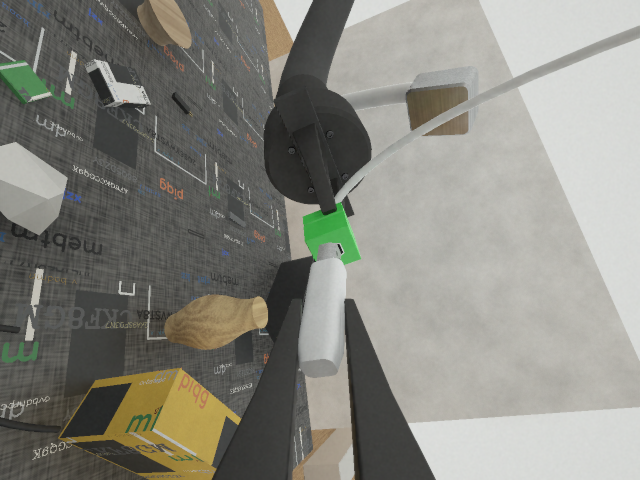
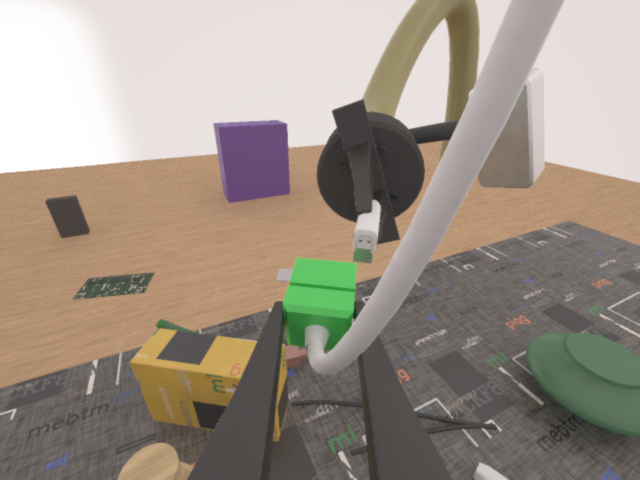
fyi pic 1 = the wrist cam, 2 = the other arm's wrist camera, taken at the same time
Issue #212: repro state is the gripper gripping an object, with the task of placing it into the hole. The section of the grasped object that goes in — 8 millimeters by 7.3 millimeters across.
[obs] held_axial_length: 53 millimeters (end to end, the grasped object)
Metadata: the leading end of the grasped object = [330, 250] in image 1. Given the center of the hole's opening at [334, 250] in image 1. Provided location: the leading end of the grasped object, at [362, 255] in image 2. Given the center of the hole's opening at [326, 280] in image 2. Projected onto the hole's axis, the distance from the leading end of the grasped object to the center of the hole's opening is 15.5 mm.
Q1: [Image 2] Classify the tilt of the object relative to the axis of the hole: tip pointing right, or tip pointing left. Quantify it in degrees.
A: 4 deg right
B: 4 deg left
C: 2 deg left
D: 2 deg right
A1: B
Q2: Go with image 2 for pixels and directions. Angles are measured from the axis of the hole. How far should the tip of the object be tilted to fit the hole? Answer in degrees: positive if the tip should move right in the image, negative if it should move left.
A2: +4°
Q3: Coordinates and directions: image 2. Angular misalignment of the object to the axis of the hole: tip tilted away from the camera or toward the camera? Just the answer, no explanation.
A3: toward
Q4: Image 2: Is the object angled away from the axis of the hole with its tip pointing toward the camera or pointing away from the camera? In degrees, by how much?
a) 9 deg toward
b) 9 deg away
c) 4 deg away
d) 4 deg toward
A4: a
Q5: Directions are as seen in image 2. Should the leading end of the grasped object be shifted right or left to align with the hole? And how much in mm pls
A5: left, 13 mm
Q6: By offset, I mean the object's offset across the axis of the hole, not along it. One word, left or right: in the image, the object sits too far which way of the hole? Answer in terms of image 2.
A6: right
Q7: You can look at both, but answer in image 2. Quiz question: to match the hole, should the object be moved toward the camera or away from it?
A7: Away from it
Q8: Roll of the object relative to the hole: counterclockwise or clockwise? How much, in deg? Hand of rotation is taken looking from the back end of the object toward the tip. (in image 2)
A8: clockwise, 1 deg
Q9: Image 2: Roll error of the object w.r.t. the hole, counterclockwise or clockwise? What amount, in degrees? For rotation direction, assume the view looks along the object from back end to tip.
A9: clockwise, 1 deg
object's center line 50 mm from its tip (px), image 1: [319, 357]
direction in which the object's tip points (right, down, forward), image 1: [0.09, -0.58, 0.81]
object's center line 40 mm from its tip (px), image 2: [369, 217]
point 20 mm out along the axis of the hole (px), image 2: [332, 247]
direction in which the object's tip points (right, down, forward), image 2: [-0.21, 0.46, -0.86]
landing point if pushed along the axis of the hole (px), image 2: [361, 281]
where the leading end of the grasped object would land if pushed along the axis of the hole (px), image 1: [326, 229]
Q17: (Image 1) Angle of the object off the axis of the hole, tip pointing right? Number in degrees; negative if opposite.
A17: 10
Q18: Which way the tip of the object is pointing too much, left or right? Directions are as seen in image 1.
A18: It points too much to the right.
